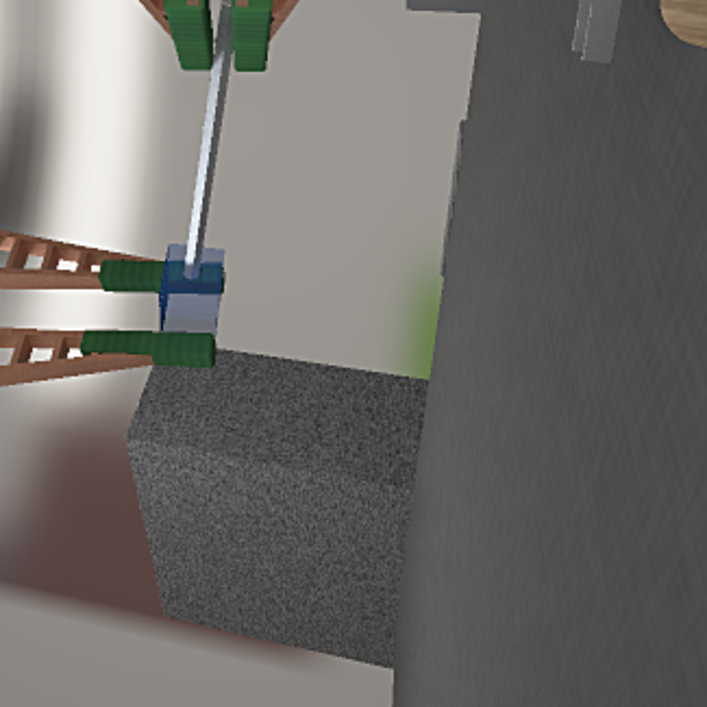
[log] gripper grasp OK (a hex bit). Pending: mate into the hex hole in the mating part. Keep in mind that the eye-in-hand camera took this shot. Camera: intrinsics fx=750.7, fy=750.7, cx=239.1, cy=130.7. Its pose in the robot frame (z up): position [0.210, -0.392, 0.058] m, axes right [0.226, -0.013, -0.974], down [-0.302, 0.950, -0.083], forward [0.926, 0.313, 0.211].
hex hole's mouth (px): (192, 271)
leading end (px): (191, 274)
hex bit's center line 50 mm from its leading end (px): (215, 104)
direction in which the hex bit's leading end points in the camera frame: [-0.14, 0.81, 0.57]
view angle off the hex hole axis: 32.5 deg
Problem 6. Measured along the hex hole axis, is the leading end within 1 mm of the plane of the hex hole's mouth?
yes
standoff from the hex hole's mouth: 0.5 mm
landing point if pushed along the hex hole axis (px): (191, 275)
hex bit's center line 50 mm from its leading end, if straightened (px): (196, 135)
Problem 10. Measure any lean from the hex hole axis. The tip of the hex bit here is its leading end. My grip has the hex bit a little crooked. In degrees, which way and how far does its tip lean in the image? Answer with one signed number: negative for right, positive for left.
4.4°
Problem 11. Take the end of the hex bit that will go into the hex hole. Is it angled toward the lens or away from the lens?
Toward the lens
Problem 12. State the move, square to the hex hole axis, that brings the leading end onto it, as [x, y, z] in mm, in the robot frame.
[1.1, -0.5, -0.1]
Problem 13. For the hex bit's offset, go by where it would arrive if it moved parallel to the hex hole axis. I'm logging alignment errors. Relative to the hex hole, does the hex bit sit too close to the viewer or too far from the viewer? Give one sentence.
It sits too close to the viewer.
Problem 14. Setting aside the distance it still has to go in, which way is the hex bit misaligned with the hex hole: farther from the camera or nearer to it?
Nearer
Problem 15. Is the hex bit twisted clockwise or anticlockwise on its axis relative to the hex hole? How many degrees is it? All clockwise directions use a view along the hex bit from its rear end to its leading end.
Unclear from this view: somewhere between 19.0 deg clockwise and 17.0 deg anticlockwise. I'd look again from closer, or from another side.
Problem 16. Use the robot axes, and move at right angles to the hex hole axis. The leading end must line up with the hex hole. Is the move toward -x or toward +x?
+x
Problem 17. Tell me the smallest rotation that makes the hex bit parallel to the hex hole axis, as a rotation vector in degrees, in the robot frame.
[-1, 3, -12]
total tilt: 12.4 deg
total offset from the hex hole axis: 1.2 mm
